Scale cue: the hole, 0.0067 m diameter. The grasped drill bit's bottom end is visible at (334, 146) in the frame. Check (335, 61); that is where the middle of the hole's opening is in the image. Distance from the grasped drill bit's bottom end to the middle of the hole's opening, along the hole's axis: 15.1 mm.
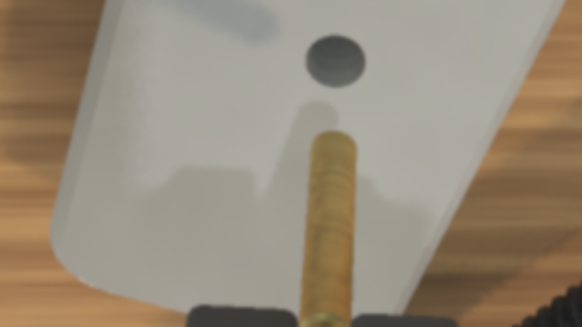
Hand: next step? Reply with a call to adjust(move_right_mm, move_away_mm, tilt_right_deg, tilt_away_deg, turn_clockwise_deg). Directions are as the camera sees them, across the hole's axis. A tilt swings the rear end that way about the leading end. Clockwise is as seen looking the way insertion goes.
adjust(-0.3, -0.4, 0, 0, 0)
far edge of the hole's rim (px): (334, 87)
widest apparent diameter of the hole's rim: 61 px
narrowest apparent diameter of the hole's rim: 52 px
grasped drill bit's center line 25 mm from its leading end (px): (325, 311)
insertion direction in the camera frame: [0.01, -0.74, 0.68]
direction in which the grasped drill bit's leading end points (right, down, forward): [0.01, -0.74, 0.67]
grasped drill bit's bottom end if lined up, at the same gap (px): (331, 143)
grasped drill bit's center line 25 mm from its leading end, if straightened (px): (326, 310)
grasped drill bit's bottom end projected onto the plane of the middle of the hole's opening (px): (338, 64)
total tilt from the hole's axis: 0°
